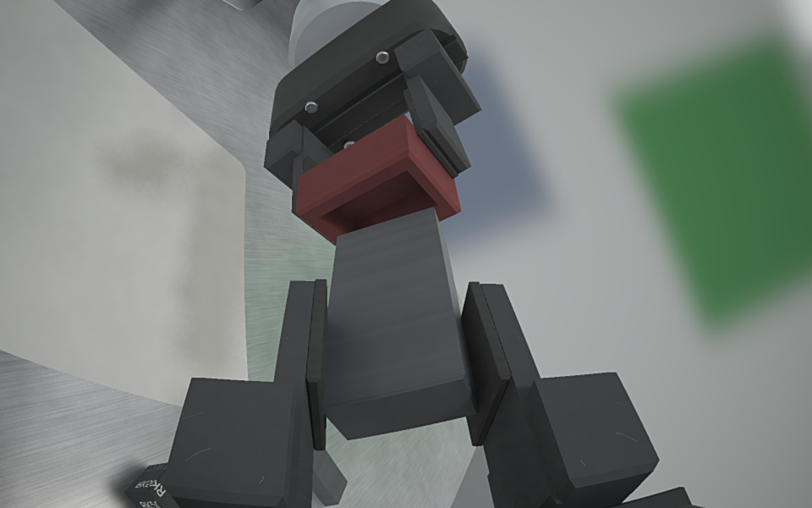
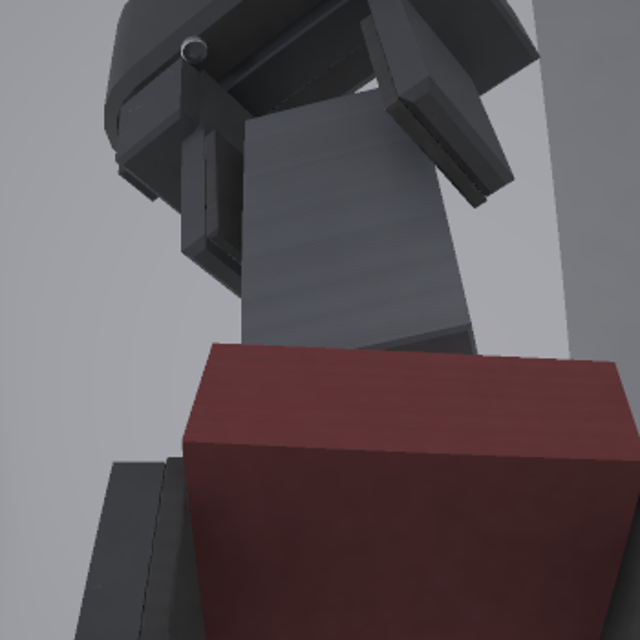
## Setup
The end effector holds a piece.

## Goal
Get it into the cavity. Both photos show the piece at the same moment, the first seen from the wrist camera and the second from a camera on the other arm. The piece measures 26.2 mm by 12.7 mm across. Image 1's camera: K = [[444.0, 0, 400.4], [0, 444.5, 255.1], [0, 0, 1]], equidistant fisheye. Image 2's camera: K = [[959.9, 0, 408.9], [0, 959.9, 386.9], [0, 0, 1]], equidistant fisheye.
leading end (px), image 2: (367, 388)
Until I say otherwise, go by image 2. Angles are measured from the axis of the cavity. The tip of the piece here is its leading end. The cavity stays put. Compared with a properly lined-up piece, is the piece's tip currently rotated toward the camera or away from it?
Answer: The tip is rotated 15° away from the camera.
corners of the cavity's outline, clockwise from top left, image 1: (318, 217), (406, 170), (438, 205), (353, 246)
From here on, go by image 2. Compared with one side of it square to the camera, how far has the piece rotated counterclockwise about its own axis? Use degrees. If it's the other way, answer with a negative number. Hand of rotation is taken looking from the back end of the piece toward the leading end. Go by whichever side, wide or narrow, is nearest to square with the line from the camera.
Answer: -9
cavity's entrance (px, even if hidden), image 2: (403, 456)
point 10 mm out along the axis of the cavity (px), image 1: (379, 238)
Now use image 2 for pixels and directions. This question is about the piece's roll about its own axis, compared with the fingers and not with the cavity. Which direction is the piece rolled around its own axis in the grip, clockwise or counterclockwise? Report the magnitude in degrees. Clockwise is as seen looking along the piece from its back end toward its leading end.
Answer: 24 deg counterclockwise
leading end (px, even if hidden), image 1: (392, 239)
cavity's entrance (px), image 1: (377, 211)
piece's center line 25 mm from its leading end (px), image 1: (395, 305)
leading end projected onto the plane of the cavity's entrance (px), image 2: (364, 455)
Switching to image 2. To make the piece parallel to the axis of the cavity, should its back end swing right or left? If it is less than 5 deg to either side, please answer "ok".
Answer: right
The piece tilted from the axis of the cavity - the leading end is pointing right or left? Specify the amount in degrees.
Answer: 7 deg right
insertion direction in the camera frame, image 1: [-0.07, -0.80, 0.60]
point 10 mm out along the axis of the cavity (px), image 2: (403, 401)
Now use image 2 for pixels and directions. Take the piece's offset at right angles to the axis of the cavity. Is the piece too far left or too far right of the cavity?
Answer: left
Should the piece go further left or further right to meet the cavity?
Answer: right
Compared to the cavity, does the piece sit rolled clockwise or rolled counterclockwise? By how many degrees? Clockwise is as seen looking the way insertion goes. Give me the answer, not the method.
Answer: 15 deg clockwise
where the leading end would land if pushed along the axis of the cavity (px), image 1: (390, 205)
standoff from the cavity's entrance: 12 mm
